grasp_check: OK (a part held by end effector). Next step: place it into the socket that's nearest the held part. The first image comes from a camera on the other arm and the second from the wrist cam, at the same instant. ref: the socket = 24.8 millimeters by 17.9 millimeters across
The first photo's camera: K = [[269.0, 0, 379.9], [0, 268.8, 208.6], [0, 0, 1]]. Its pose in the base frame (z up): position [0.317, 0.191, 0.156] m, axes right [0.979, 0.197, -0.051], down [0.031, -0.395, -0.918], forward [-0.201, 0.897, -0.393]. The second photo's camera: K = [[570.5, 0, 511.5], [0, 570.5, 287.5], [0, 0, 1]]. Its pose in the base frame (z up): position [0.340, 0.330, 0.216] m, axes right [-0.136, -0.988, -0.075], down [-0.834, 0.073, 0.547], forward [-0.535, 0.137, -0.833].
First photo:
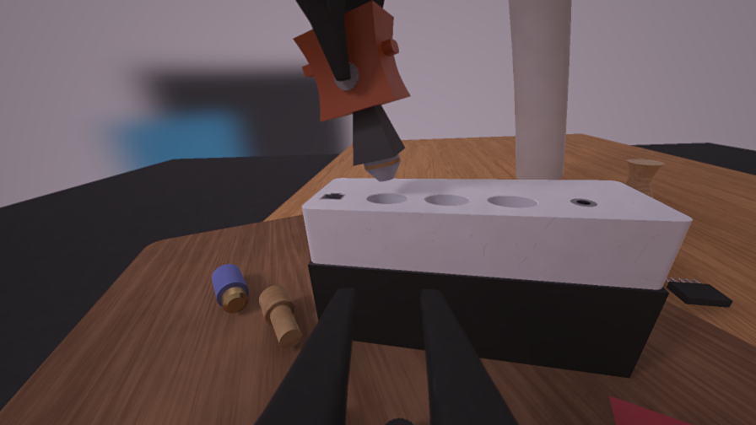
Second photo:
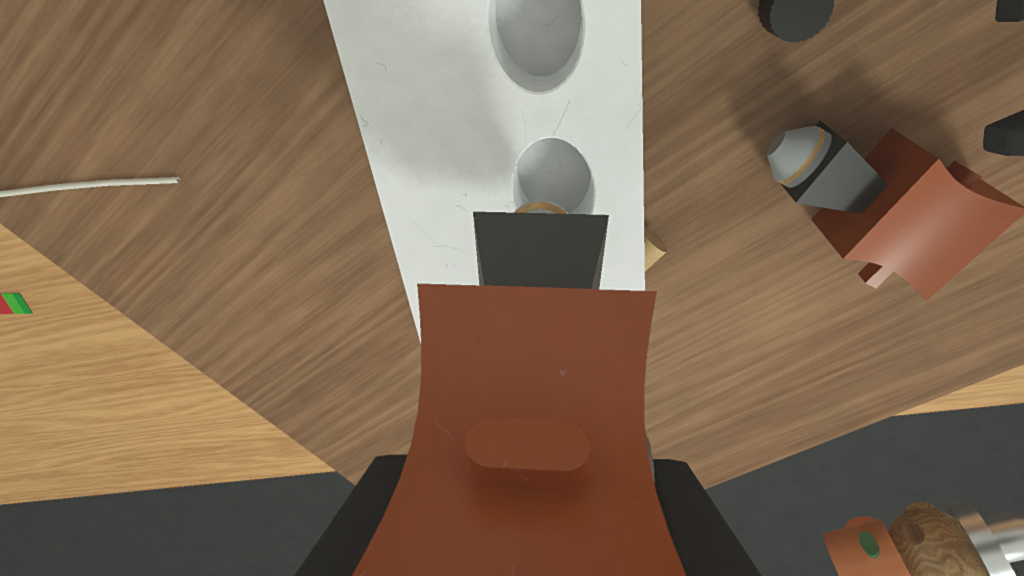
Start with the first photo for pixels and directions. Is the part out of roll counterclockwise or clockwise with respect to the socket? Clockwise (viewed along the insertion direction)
clockwise

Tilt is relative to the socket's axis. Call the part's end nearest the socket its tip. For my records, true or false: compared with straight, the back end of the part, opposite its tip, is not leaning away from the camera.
False

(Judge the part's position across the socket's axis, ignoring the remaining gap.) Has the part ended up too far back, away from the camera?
Yes

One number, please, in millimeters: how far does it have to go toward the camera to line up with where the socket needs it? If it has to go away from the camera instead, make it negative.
+2.4 mm

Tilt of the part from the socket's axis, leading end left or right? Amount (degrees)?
12° right

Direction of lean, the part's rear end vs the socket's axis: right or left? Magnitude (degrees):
12° left
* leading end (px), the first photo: (386, 179)
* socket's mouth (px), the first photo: (387, 198)
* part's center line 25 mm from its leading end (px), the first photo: (374, 137)
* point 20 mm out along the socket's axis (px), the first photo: (385, 164)
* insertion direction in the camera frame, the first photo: [0.05, 0.92, 0.39]
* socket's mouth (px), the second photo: (553, 193)
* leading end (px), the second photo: (541, 217)
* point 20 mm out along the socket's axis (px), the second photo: (551, 235)
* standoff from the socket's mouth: 10.6 mm
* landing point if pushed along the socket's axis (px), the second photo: (543, 196)
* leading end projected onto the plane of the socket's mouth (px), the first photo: (387, 196)

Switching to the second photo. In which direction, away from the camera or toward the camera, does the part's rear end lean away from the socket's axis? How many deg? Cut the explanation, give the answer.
13° away

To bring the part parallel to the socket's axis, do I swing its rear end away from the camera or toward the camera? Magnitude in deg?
13° toward
